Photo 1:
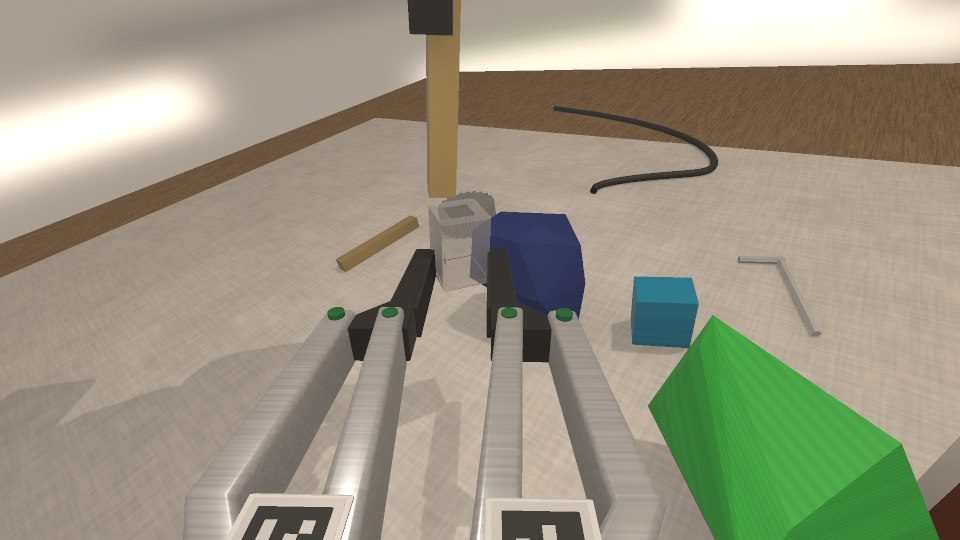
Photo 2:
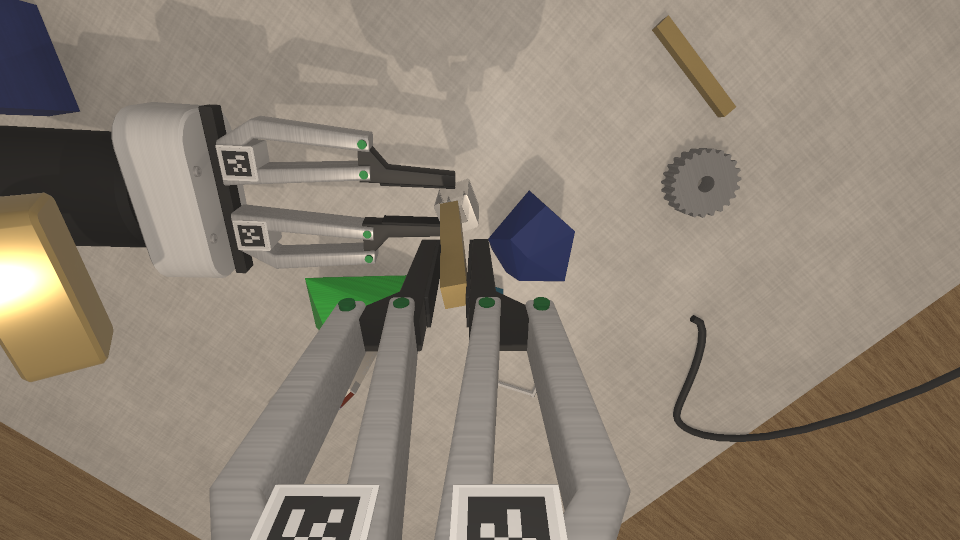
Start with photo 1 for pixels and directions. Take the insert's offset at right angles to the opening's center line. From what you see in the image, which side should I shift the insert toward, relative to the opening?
The right
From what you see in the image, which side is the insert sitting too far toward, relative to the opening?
The left
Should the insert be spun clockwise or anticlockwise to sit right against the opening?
anticlockwise
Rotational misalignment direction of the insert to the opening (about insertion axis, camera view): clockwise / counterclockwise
clockwise
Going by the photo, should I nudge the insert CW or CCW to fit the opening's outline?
Nudge it 10° CCW.
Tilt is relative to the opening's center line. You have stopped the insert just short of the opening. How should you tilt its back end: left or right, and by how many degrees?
Left, 2°
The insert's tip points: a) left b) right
a
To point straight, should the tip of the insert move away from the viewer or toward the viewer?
away
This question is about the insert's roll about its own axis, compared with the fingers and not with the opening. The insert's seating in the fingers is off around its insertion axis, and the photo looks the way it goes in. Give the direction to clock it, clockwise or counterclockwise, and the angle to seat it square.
clockwise, 8°
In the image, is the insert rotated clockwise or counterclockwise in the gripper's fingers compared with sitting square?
counterclockwise
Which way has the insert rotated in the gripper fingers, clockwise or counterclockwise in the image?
Counterclockwise
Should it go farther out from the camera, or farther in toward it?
Farther out from the camera, 2.1 mm.
